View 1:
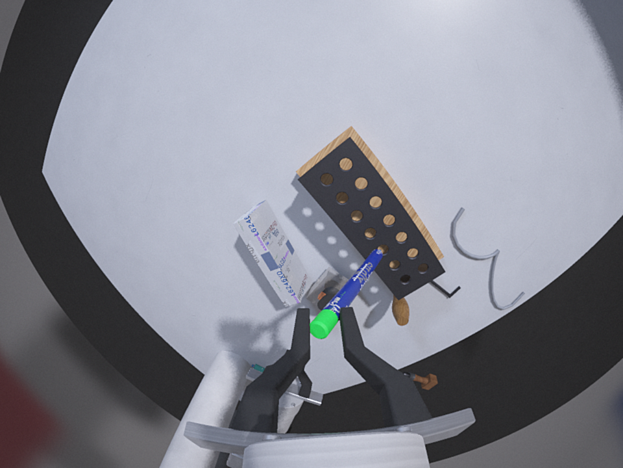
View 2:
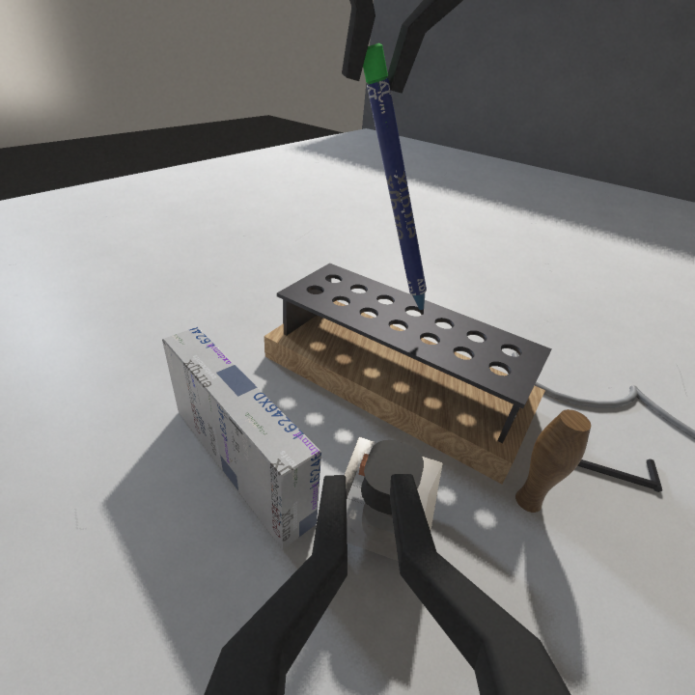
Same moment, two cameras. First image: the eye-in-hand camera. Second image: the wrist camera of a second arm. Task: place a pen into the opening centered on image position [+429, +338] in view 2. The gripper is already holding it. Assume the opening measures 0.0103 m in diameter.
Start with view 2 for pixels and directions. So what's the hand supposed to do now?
Swing the pen's back end 20.0 deg to the right, pivoting on its leading end. Shift the pen 7.0 mm to the right and 3.3 mm toward the viewer. Then push it straight in.
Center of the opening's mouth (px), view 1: (383, 249)
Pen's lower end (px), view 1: (380, 250)
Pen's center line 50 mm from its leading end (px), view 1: (365, 269)
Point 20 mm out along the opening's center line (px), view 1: (385, 260)
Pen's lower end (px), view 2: (422, 314)
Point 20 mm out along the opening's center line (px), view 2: (437, 309)
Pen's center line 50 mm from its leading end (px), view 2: (406, 229)
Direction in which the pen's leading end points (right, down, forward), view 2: [0.26, 0.82, 0.51]
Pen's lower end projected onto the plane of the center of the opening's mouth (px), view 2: (418, 332)
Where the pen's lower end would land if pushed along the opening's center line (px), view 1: (379, 243)
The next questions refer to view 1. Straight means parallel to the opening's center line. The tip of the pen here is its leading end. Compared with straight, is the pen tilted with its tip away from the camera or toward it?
It's tilted with its tip away from the camera.
